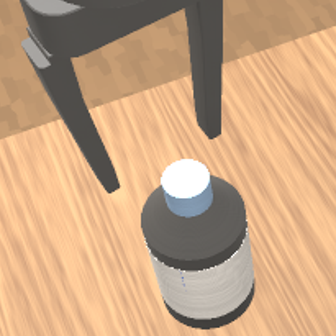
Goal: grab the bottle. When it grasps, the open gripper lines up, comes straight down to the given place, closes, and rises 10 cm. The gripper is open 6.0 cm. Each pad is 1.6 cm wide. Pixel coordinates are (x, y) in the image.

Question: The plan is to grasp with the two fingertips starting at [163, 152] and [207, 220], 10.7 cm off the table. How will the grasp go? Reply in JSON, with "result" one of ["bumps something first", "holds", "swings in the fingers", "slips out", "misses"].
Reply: {"result": "holds"}
